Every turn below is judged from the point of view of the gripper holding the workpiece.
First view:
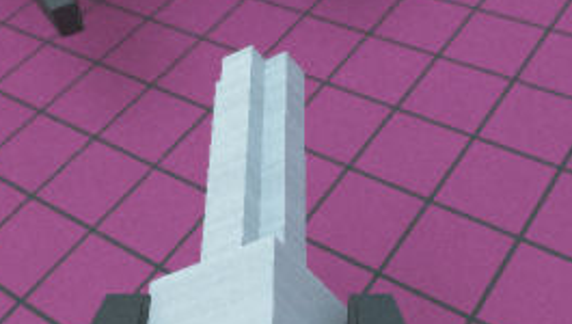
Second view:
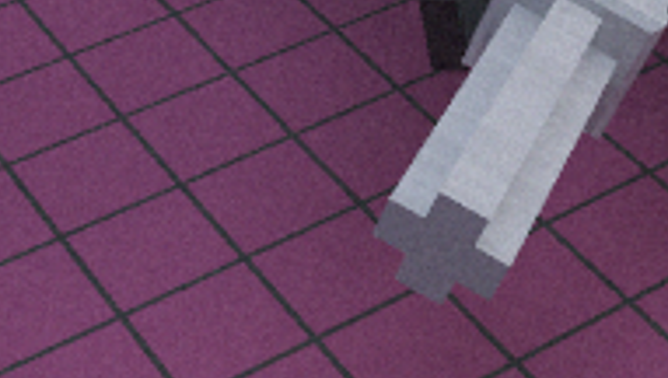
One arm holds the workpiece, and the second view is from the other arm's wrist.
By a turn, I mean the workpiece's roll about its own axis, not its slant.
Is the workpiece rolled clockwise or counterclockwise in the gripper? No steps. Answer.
Counterclockwise
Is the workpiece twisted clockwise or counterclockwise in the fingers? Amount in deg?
Counterclockwise, 31°
